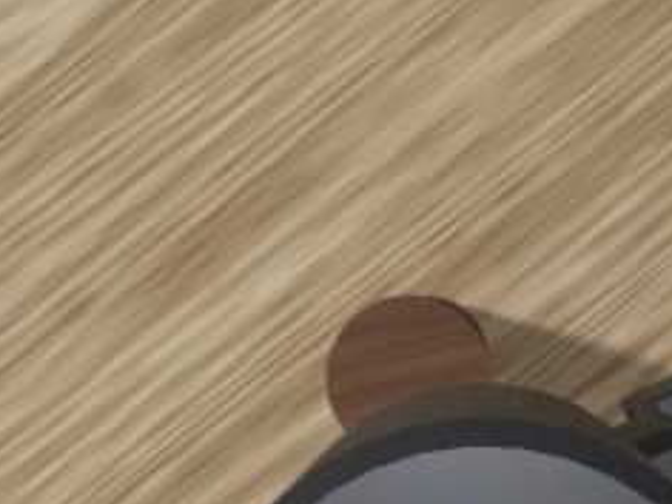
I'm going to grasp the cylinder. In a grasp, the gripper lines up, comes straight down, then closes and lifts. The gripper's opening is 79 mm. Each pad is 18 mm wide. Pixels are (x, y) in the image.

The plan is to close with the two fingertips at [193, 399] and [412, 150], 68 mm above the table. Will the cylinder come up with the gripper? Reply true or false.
false
